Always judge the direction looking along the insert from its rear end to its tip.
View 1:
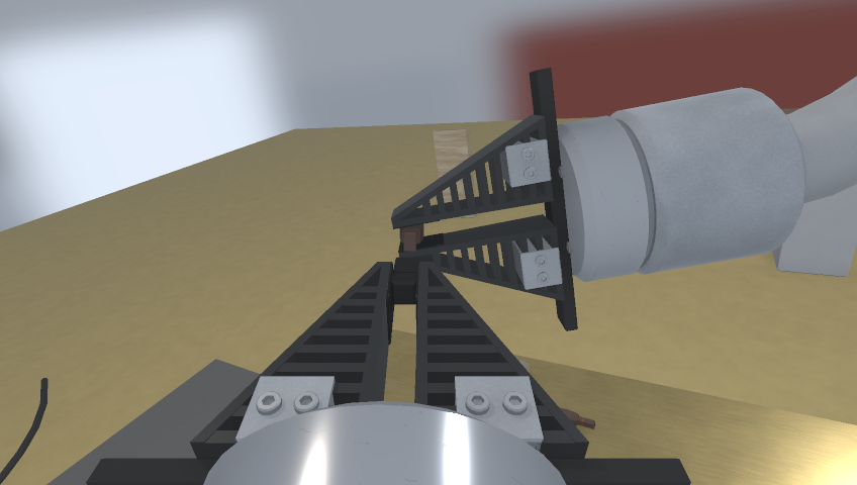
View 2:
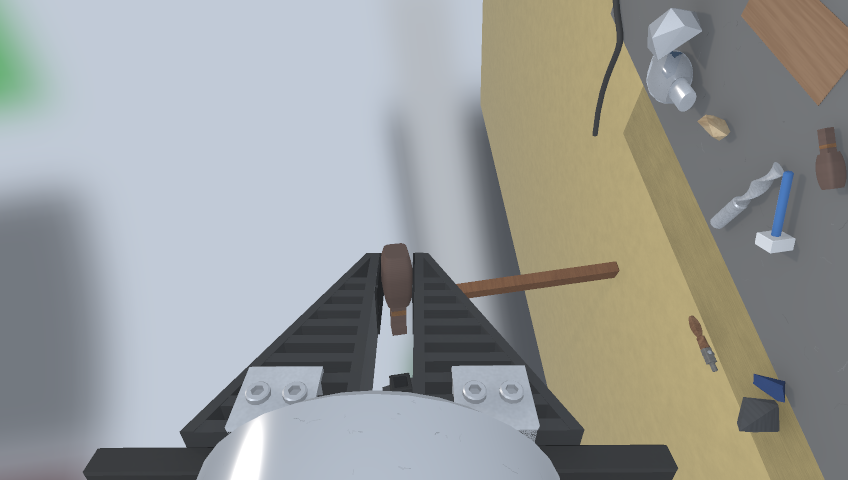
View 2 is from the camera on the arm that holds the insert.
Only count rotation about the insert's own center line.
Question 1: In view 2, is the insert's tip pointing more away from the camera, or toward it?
away
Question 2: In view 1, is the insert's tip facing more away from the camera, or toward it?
toward
